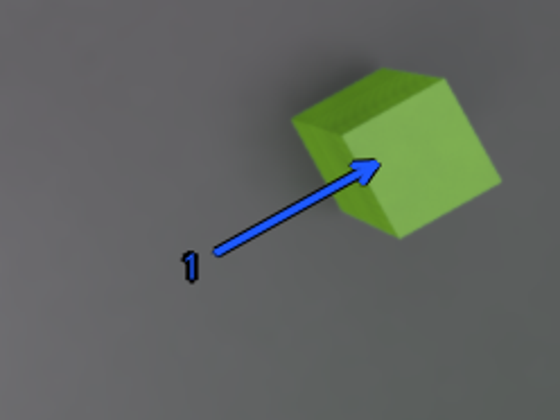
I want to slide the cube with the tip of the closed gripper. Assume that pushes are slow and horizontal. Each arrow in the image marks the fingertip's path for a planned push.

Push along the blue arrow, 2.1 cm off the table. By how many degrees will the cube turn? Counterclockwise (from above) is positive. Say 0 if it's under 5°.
0
